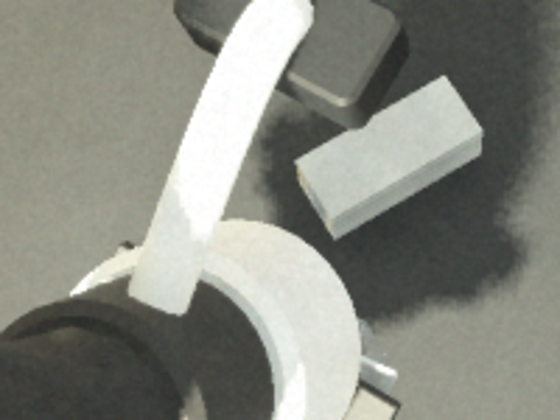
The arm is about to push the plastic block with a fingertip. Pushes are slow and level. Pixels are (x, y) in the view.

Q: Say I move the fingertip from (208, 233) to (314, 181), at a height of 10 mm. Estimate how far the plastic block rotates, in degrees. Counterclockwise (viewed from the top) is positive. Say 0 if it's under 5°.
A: 0
